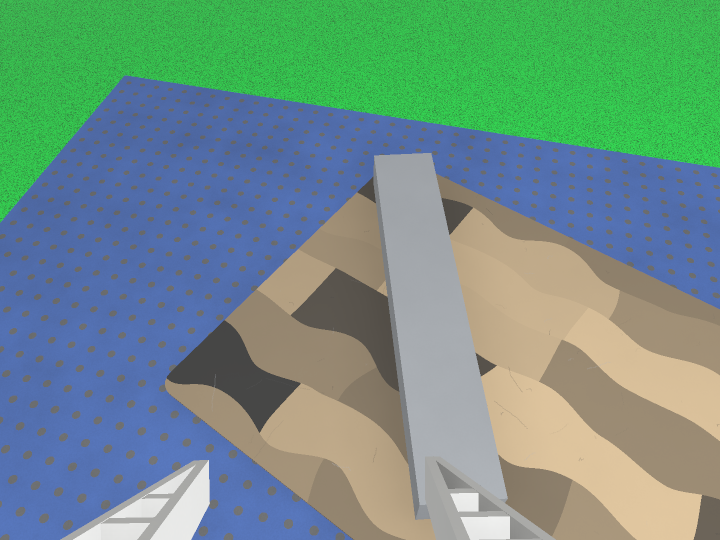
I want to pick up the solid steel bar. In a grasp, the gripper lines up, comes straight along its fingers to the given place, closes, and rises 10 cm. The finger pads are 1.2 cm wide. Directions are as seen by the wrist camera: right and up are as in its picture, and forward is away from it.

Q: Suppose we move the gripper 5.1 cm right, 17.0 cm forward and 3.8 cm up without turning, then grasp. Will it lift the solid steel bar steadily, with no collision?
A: No.

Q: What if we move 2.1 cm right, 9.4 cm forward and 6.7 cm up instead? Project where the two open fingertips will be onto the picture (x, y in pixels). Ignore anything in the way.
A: [314, 249] and [449, 248]

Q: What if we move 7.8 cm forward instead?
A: [259, 411] and [403, 409]

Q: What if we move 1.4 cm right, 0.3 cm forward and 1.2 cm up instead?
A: [262, 433] and [473, 430]

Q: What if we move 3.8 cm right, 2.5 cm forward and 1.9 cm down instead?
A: [349, 511] and [534, 508]
